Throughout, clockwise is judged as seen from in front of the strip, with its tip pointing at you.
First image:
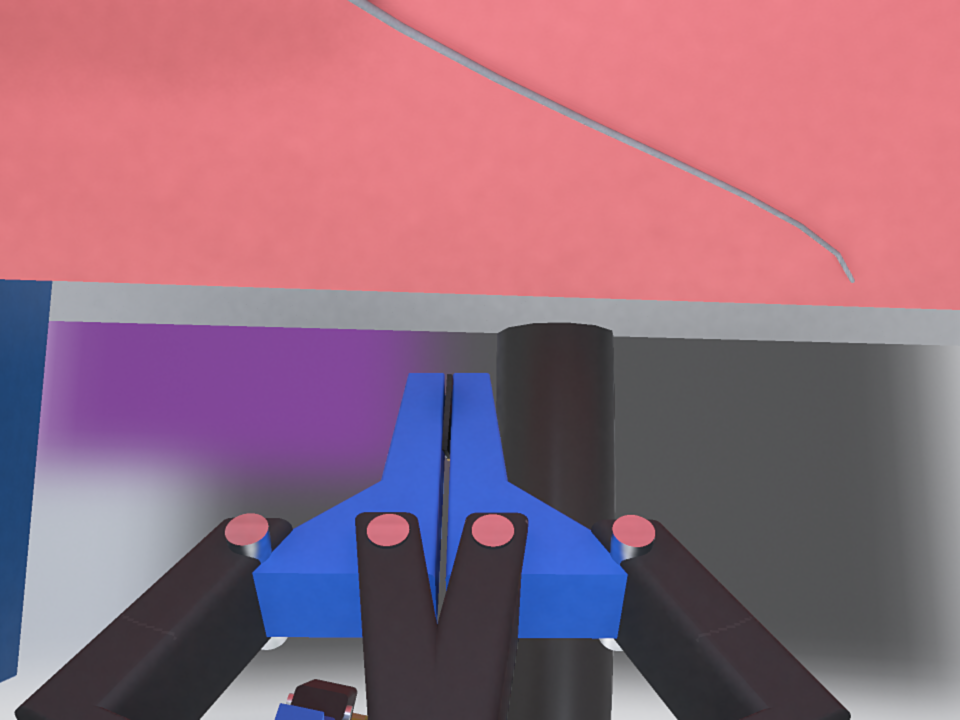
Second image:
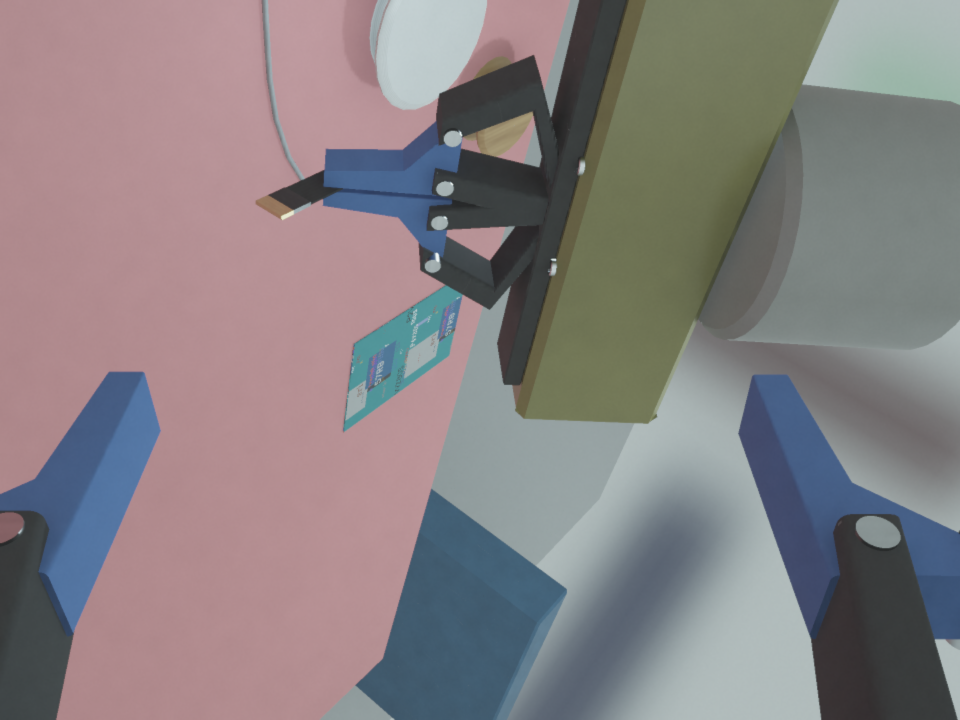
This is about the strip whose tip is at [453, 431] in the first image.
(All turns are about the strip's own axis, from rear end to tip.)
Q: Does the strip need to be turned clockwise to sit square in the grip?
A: yes
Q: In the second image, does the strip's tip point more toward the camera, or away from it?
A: toward
